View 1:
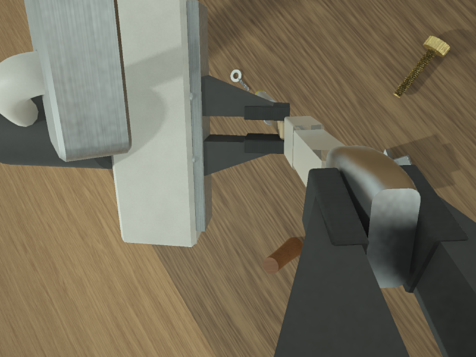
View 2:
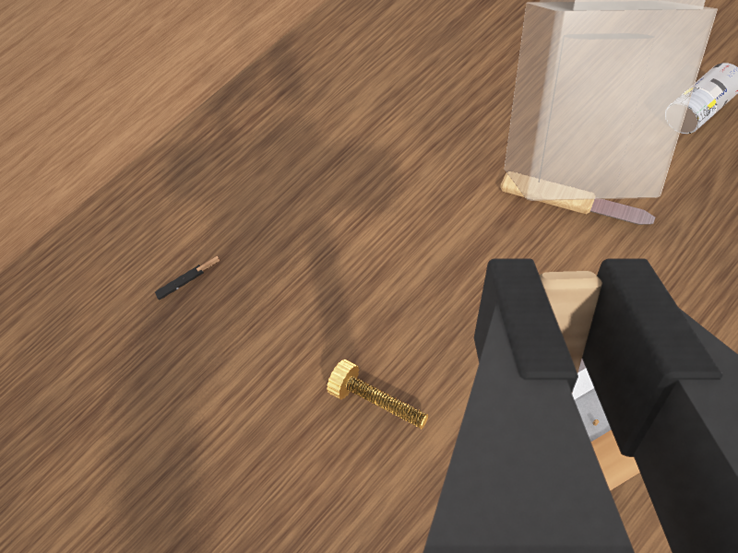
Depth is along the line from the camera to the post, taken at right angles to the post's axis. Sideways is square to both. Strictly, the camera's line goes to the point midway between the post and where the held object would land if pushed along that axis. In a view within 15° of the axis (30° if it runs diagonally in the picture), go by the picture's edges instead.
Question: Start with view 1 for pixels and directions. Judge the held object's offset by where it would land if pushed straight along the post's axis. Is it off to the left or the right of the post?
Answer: right

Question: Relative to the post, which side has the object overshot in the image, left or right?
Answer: Right

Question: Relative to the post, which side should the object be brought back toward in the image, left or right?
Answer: Left
